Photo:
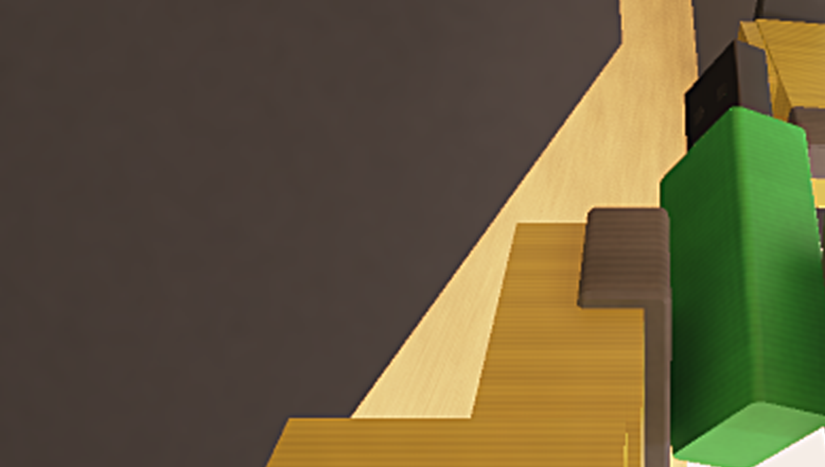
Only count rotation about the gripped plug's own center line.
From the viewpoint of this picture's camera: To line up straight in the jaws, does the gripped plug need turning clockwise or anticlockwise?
Anticlockwise
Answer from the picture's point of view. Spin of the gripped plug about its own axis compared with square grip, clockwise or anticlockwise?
Clockwise
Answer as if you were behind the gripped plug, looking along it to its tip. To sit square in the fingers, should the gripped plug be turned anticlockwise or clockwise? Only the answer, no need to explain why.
Anticlockwise
